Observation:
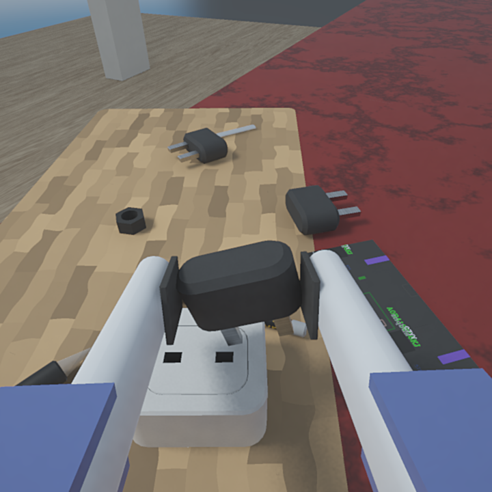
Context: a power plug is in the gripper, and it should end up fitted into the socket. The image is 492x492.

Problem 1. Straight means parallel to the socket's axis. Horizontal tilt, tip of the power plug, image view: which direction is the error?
Right
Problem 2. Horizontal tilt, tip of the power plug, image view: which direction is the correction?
Left
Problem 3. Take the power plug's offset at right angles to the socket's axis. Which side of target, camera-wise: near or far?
Far.
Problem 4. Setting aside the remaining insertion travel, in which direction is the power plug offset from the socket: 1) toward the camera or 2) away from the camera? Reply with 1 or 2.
2
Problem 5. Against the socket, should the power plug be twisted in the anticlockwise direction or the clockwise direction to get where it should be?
clockwise
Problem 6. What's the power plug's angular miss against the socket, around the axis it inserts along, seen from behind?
2 degrees counterclockwise
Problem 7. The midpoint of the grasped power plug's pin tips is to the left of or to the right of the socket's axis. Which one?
Right
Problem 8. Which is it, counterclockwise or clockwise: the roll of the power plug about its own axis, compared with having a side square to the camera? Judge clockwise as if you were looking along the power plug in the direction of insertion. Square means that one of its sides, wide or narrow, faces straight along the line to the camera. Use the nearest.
Clockwise
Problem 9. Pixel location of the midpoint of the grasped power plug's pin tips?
(260, 336)
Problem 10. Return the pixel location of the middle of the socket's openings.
(198, 357)
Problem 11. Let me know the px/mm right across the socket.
2.4
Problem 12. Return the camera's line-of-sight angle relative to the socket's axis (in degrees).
34
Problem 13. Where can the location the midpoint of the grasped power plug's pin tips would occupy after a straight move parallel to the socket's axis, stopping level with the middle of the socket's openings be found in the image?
(260, 345)
